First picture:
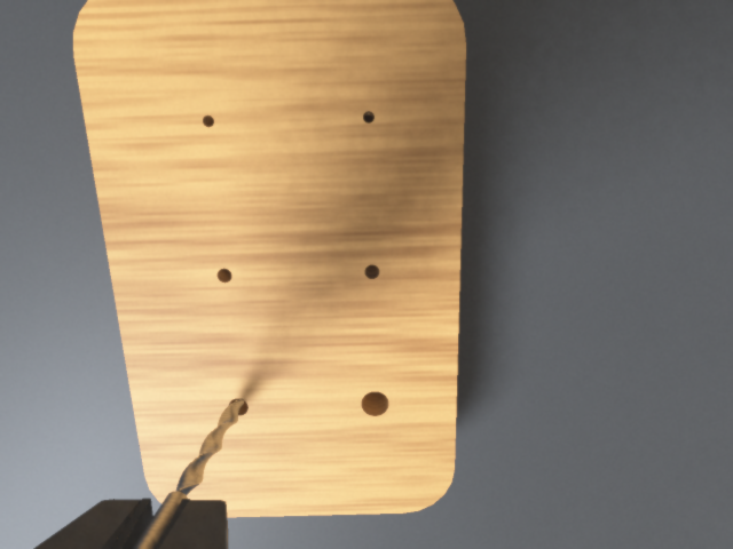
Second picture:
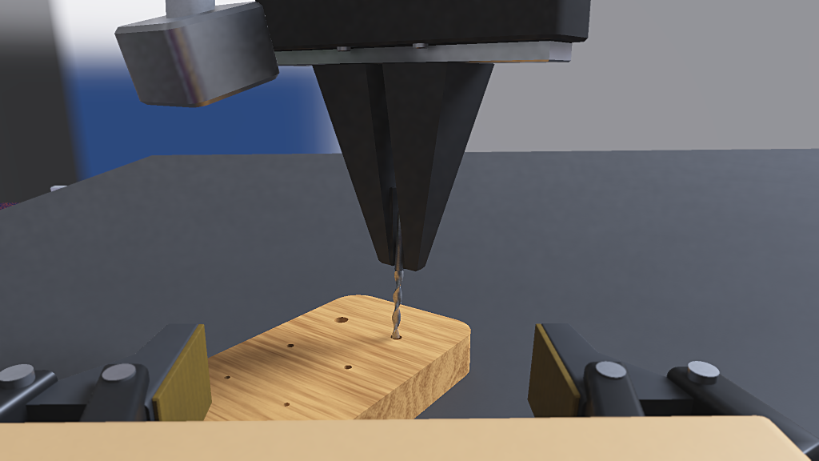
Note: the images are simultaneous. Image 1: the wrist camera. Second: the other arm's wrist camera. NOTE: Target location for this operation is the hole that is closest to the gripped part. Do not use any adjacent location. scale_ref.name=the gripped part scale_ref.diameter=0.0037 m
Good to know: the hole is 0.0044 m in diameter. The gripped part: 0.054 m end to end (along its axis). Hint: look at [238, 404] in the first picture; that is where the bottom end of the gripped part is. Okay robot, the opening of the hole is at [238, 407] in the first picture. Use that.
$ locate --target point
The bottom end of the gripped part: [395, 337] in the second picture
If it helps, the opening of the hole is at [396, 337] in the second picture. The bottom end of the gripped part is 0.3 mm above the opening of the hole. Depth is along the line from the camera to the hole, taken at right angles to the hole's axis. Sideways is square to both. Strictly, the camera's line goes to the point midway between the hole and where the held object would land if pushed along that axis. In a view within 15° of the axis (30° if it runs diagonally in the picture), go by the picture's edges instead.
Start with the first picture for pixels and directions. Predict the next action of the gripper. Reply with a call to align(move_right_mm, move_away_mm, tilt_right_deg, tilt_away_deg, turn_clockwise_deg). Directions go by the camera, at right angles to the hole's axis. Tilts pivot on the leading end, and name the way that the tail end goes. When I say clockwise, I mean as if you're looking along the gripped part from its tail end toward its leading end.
align(0.3, 0.8, 4, -2, 0)
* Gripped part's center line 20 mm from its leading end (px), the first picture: [201, 462]
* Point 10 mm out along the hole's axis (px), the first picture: [225, 433]
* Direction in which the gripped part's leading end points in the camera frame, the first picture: [0.07, -0.26, 0.96]
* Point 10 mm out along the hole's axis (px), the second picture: [396, 314]
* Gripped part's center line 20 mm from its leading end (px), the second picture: [397, 292]
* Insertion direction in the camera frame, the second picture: [0.00, 0.96, 0.26]
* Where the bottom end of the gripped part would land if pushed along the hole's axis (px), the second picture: [395, 338]
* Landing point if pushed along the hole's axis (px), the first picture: [238, 403]
